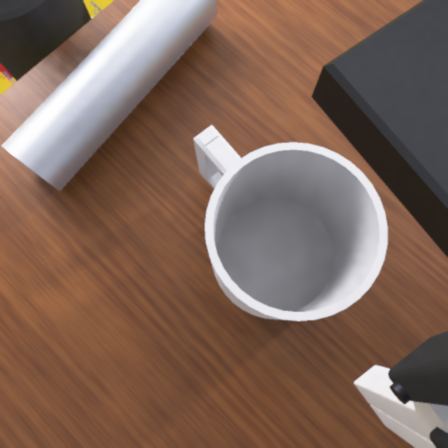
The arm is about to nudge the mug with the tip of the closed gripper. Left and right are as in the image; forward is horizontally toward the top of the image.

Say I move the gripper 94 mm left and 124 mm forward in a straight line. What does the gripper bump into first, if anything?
Nothing
